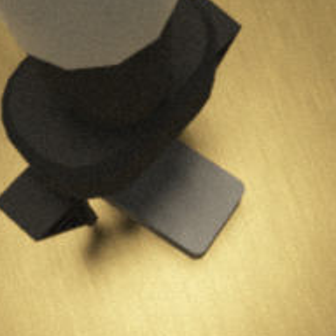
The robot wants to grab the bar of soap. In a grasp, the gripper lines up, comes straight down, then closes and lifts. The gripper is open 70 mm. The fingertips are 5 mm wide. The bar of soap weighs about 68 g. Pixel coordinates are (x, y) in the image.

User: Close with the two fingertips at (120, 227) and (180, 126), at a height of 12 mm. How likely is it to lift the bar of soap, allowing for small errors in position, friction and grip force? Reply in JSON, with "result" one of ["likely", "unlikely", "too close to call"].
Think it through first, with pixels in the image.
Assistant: Way in: clear.
The fingers overlap it by 11 mm from their tips.
Width at the pads: 49 mm
Once gripped, the pads press on it about 5° from head-on.
Weight: about 68 g
Center of mass: (168, 189), 13 mm horizontally from the middle of where it's gripped
The pads can hold that.
Answer: {"result": "likely"}
